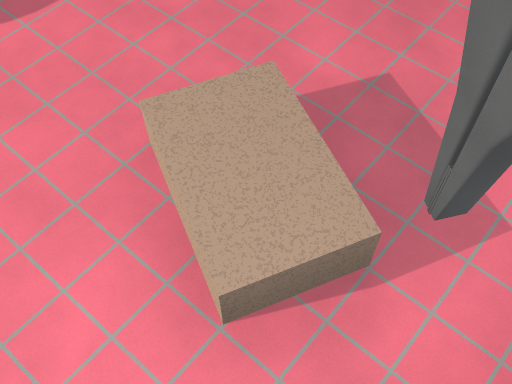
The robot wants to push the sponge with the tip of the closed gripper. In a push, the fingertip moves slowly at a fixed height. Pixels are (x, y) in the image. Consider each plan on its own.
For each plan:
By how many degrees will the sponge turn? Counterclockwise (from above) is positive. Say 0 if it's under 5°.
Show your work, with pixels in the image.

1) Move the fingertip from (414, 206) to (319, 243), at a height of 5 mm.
Center of mass: (250, 180)
Looking along the push, its line passes 38 mm left of the center of mass.
Pushing on the left turns it clockwise.
Answer: -17

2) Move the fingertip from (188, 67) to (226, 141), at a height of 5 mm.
Center of mass: (250, 180)
Looking along the push, its line passes 1 mm left of the center of mass.
That leaves almost no lever to turn it.
Answer: 0

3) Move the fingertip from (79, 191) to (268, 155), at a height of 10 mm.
Center of mass: (250, 180)
Looking along the push, its line passes 16 mm left of the center of mass.
Pushing on the left turns it clockwise.
Answer: -34

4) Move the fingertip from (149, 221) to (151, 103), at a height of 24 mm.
Center of mass: (250, 180)
Looking along the push, its line passes 45 mm left of the center of mass.
Pushing on the left turns it clockwise.
Answer: -9

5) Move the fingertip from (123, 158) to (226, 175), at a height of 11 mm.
Center of mass: (250, 180)
Looking along the push, its line passes 4 mm left of the center of mass.
The fingertip meets that side 34° from head-on, so it slides along it, and the force ends up left of the center of mass.
That turns it clockwise.
Answer: -10

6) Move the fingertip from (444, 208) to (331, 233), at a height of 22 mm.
Center of mass: (250, 180)
Looking along the push, its line passes 39 mm left of the center of mass.
Pushing on the left turns it clockwise.
Answer: -15
